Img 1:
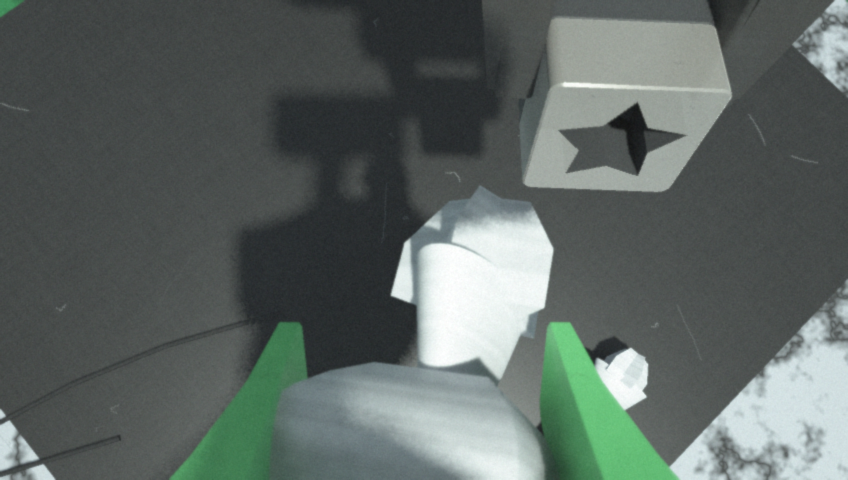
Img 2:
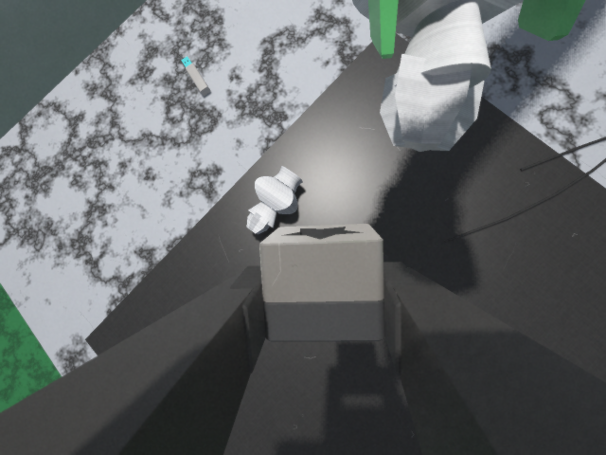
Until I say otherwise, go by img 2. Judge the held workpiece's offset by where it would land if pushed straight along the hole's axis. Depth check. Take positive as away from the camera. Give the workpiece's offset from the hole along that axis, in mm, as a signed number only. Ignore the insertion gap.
-8.6
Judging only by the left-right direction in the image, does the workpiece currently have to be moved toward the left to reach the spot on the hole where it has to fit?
Yes
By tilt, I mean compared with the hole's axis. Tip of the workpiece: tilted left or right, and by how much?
Left by 11°
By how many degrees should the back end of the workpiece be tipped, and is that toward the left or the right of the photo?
11°, toward the left.
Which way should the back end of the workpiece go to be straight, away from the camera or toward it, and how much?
Toward the camera, 4 degrees.
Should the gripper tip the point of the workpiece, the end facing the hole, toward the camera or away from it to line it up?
Away from it
